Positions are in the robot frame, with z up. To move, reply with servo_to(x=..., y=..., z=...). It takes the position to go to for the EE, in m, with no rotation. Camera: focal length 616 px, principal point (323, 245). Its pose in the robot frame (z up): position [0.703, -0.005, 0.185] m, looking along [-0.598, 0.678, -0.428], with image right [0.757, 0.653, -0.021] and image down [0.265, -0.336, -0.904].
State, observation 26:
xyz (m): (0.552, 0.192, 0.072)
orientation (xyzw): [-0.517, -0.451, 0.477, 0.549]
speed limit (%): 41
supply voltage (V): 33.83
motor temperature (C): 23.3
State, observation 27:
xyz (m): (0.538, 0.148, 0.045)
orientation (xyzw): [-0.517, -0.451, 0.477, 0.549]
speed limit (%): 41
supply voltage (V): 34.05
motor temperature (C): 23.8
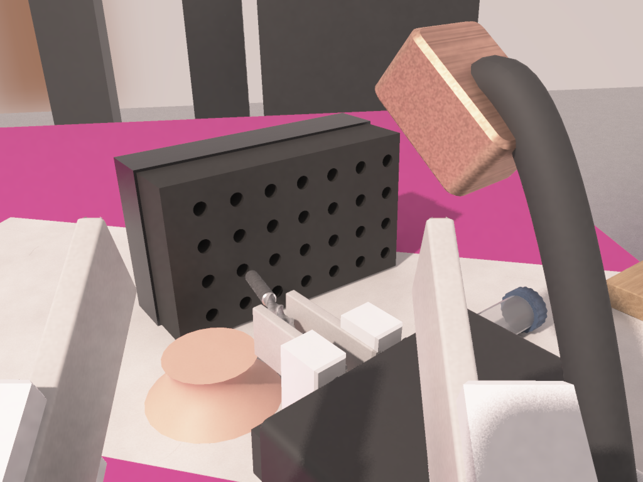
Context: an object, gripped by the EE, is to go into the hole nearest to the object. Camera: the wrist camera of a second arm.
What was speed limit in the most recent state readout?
41%
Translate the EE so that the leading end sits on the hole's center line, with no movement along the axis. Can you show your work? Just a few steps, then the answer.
Now at (0.538, 0.148, 0.045)
Move by (0.000, -0.001, 0.000)
x: 0.538 + 0.000 = 0.538
y: 0.148 - 0.001 = 0.147
z: 0.045 + 0.000 = 0.045
Final answer: servo_to(x=0.538, y=0.147, z=0.045)
